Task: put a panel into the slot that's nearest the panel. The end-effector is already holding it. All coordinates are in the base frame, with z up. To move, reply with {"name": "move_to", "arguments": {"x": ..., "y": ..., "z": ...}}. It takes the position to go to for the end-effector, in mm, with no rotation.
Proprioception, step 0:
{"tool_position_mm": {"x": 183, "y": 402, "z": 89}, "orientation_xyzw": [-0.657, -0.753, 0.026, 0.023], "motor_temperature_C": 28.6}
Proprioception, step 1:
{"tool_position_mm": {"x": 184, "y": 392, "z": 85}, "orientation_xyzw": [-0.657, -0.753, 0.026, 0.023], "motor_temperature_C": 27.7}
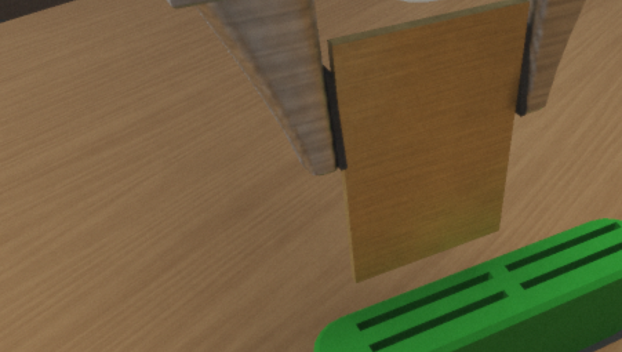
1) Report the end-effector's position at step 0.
{"x": 183, "y": 402, "z": 89}
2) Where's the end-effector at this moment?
{"x": 184, "y": 392, "z": 85}
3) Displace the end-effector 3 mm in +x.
{"name": "move_to", "arguments": {"x": 187, "y": 392, "z": 85}}
